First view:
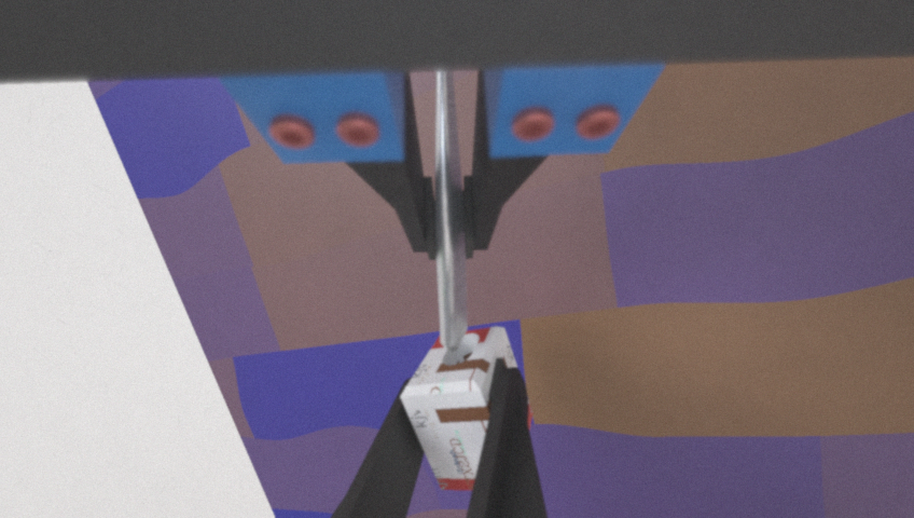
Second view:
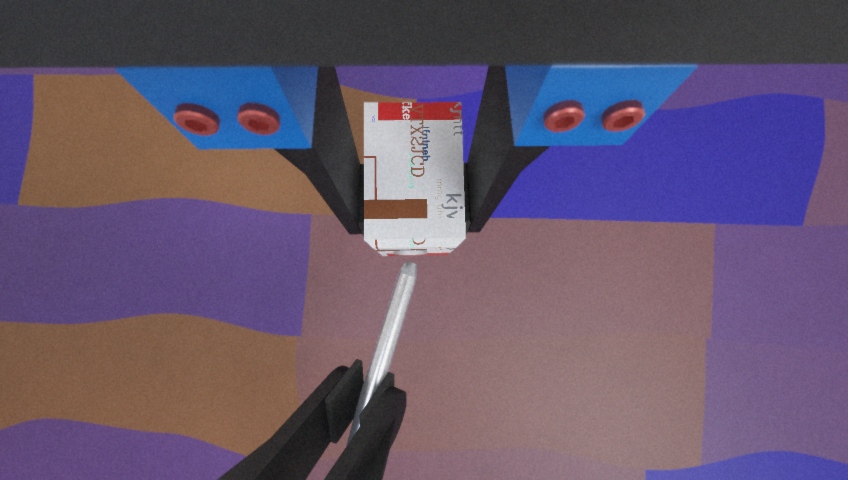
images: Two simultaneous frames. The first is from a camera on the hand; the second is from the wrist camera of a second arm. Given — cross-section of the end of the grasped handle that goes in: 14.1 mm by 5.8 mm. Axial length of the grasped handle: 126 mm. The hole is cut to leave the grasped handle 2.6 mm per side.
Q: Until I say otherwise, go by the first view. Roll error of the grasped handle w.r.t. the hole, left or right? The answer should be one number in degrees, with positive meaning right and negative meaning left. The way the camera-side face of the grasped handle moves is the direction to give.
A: -5
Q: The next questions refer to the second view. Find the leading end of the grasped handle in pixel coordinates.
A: (411, 263)
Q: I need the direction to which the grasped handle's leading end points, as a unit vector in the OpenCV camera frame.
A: [0.29, -0.95, 0.12]
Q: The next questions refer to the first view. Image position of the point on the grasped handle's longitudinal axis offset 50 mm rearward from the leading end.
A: (449, 199)
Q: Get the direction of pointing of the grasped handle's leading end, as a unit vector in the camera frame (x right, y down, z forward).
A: [0.03, 0.93, 0.37]
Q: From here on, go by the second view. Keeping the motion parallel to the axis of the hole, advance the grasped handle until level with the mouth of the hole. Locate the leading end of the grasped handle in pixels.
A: (410, 252)
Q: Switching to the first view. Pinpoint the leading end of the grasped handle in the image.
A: (454, 344)
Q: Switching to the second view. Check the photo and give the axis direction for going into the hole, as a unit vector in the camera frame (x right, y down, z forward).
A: [-0.02, -0.99, 0.11]
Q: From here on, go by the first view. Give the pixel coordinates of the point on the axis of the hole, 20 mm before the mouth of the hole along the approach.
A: (442, 297)
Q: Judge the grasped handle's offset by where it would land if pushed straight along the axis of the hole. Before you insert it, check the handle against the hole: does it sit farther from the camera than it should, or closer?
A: Closer
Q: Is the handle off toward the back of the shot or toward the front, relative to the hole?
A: Toward the front
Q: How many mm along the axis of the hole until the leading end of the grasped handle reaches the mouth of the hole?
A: 3.6 mm
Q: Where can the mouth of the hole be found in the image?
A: (461, 348)
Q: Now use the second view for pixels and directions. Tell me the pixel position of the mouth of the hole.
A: (410, 252)
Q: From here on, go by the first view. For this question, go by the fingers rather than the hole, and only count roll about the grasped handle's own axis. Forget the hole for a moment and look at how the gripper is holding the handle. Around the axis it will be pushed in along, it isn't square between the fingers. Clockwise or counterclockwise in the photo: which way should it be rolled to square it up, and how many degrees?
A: counterclockwise, 24 degrees
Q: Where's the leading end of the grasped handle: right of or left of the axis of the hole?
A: left
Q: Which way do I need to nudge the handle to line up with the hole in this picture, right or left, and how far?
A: Right, 1.6 mm
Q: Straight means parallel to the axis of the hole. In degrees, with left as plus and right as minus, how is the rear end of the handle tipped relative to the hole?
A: -16°
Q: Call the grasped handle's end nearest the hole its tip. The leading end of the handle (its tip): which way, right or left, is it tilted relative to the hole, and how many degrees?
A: Left, 16°
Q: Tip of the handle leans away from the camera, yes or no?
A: Yes
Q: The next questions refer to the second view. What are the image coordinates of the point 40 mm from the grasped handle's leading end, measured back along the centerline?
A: (372, 388)
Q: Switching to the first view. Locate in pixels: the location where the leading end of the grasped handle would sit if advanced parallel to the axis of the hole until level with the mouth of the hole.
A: (458, 353)
